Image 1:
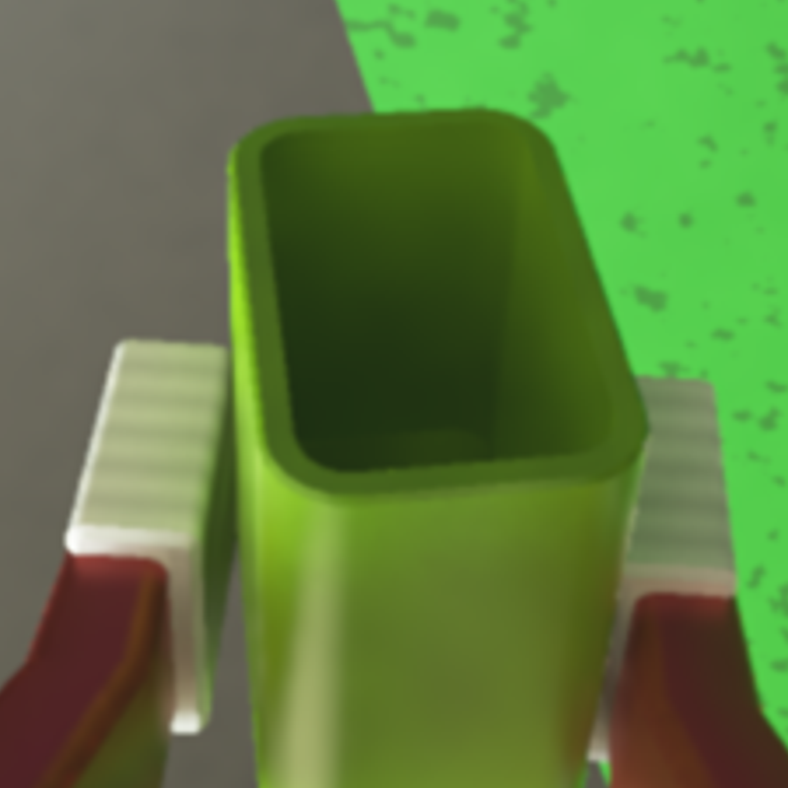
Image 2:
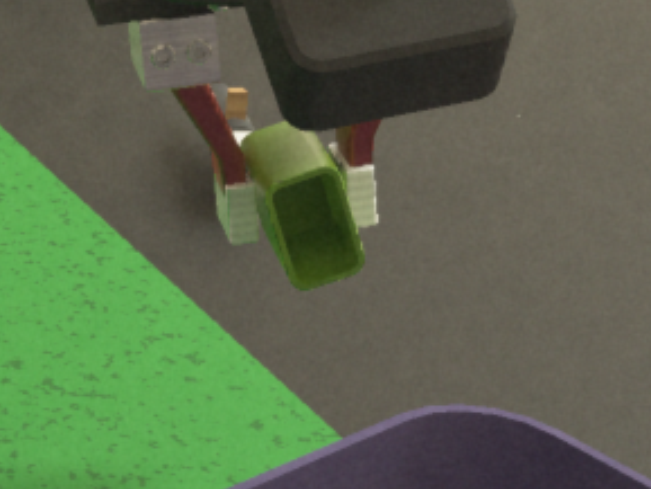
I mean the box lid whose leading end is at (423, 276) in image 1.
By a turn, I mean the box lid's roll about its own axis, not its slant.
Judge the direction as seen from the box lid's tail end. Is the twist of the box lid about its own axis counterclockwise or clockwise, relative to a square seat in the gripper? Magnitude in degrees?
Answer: Clockwise, 11°

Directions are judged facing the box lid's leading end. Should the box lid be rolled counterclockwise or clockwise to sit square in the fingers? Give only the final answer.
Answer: Clockwise

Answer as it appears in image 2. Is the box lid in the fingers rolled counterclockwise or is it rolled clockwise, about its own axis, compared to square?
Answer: Counterclockwise

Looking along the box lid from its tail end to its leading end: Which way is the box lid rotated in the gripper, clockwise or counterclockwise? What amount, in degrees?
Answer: Clockwise, 11°
